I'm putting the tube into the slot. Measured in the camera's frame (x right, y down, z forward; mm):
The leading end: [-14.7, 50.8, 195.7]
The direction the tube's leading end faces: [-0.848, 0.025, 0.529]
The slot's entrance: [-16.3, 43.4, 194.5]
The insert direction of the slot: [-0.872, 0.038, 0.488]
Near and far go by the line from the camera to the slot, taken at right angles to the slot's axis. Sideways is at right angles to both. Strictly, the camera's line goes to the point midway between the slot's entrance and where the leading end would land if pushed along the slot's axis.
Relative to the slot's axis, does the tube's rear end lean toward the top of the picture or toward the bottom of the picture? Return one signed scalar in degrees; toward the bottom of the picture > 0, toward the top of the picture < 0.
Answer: 1.4
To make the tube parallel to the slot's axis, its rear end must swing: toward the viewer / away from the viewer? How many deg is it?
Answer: 2.4 deg away
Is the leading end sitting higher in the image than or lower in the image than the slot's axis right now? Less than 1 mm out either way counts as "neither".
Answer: Lower
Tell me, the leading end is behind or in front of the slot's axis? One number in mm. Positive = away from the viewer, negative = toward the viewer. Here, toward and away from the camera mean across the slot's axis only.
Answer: 3.6
